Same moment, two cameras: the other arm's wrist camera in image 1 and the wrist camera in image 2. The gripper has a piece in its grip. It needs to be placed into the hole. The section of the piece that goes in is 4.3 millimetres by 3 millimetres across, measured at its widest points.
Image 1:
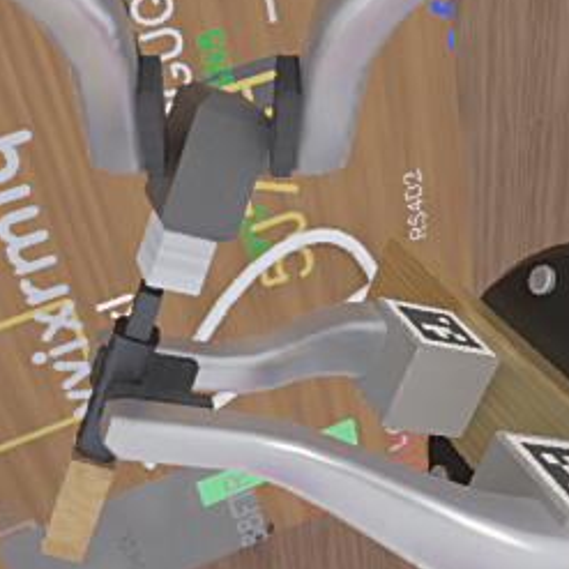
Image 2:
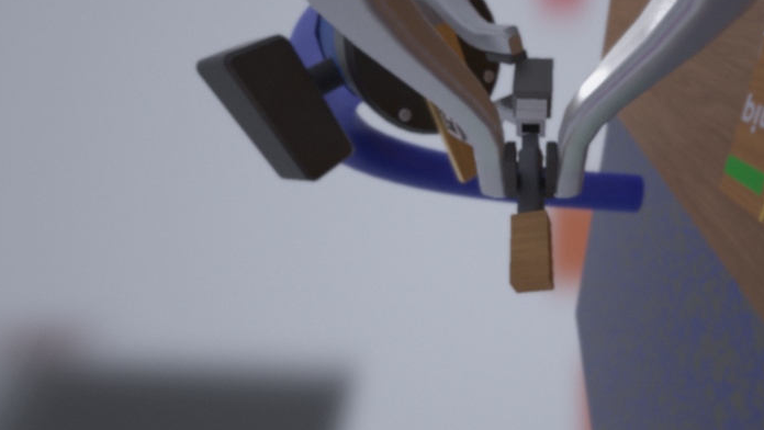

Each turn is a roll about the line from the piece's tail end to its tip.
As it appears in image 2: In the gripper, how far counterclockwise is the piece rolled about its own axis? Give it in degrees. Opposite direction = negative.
13.2
